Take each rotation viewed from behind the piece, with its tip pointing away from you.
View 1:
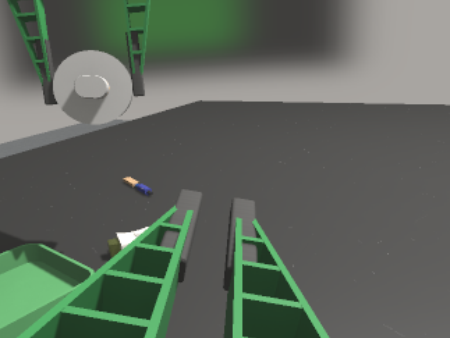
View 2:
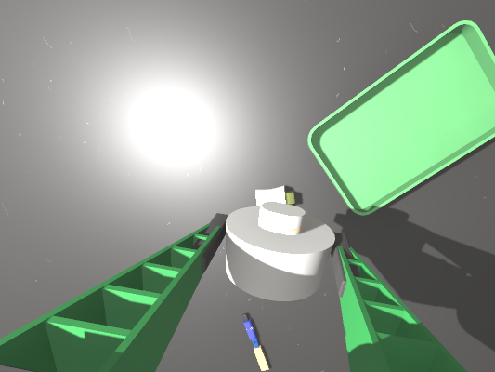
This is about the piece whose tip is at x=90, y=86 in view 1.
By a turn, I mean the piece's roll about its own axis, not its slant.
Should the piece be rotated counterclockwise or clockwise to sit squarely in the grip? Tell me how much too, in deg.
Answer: 8 degrees clockwise
